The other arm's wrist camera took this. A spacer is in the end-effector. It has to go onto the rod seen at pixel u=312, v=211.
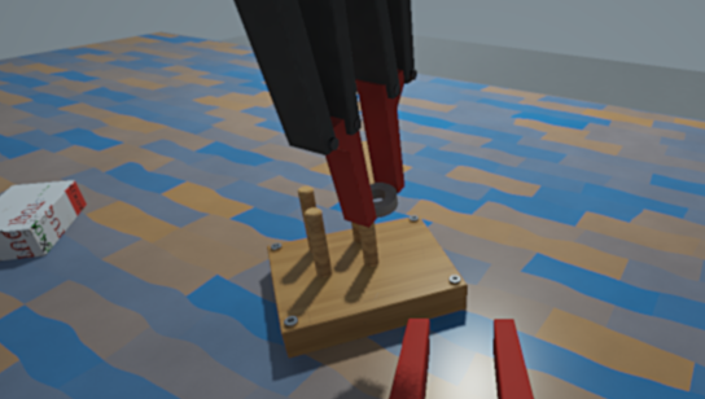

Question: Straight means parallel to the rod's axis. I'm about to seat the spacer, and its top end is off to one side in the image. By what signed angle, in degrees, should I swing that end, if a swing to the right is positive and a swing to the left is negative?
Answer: 4°
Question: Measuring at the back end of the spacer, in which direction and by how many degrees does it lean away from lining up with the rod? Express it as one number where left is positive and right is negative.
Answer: +4°
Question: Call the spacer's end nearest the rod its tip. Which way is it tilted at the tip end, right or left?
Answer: right
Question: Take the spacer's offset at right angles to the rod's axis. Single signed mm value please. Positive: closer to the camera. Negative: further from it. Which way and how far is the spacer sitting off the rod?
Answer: 24.3
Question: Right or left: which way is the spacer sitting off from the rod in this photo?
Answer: right
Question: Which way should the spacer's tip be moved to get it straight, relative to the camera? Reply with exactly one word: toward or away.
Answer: toward
